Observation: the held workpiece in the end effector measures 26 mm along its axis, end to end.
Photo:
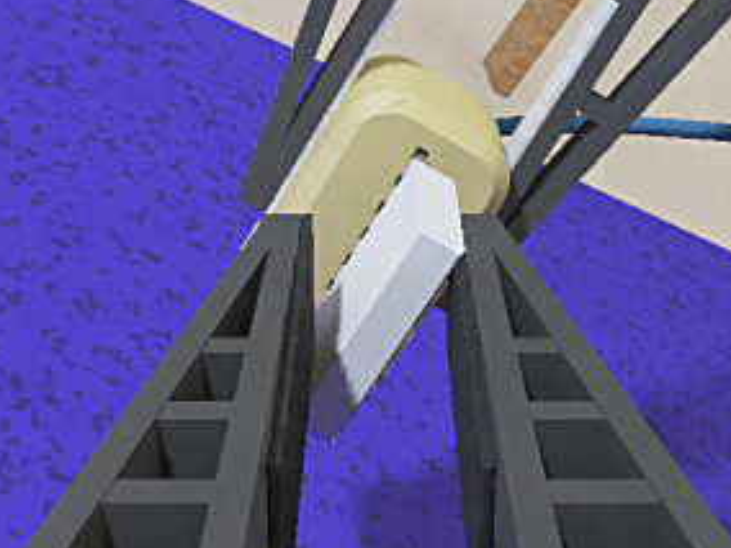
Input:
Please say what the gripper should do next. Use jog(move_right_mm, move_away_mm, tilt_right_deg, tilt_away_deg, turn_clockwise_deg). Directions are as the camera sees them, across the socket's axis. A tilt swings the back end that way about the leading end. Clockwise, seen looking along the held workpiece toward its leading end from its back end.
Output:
jog(0.1, -0.2, 0, 0, 0)

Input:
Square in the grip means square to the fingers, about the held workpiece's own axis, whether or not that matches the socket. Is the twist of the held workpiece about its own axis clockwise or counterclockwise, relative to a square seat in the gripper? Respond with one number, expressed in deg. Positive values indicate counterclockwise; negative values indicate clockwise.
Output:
-31

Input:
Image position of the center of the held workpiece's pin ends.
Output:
(376, 226)

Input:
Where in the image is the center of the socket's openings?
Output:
(377, 224)

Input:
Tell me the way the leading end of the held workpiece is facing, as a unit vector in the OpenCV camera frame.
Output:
[0.00, -0.34, 0.94]

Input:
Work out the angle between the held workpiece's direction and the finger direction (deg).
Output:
0

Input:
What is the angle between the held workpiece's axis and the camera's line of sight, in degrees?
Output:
22

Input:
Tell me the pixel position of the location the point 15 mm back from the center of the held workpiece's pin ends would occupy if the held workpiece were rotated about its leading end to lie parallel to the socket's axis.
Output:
(375, 286)

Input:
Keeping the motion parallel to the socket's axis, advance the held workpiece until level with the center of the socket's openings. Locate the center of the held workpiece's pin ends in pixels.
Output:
(376, 225)

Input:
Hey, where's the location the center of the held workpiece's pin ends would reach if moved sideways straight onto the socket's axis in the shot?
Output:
(377, 224)
